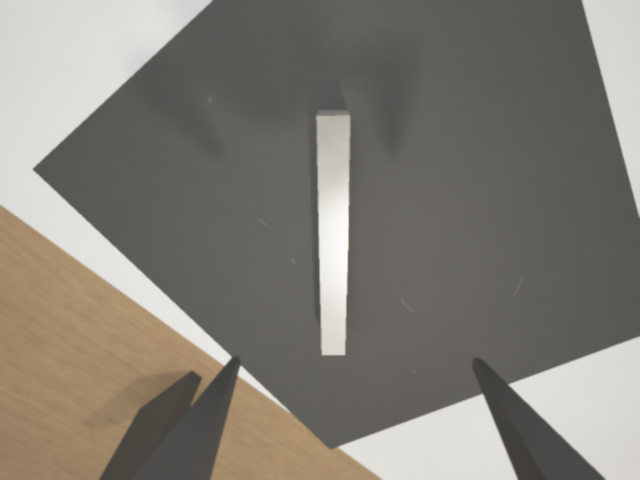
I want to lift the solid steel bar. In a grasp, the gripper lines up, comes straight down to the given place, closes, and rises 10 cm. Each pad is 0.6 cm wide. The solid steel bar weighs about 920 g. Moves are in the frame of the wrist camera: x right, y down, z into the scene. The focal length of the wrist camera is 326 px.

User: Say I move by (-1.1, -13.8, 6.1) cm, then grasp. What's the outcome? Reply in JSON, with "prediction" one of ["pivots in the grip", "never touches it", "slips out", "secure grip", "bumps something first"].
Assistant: {"prediction": "pivots in the grip"}

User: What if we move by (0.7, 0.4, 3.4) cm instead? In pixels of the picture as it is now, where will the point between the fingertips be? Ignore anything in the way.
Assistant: (361, 345)

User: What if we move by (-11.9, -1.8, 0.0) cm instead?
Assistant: (103, 322)

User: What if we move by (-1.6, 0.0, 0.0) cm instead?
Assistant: (320, 360)

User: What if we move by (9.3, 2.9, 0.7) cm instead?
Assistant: (541, 415)

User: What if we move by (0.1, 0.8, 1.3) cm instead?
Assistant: (353, 365)

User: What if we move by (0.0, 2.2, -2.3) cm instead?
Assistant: (360, 436)

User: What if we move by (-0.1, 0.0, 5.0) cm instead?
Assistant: (344, 331)
